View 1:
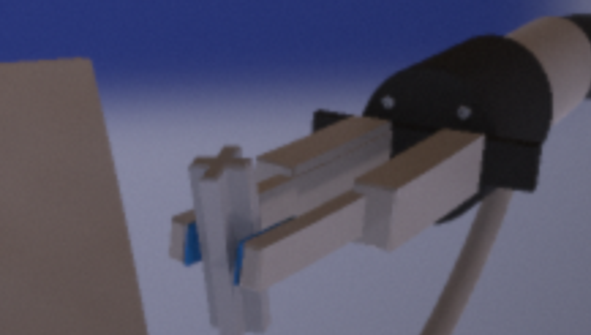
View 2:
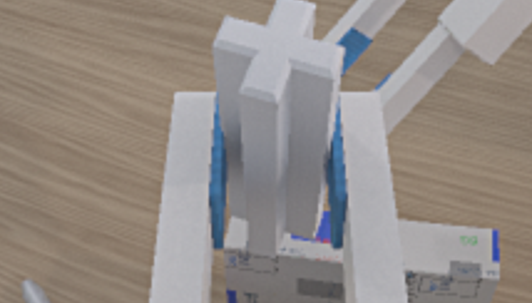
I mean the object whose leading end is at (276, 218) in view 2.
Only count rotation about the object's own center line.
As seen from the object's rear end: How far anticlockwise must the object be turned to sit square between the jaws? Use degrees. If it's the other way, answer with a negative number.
+18
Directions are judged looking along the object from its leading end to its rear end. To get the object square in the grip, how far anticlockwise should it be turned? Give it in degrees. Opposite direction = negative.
-18
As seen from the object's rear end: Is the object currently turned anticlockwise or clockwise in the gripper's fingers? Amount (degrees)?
clockwise, 18°
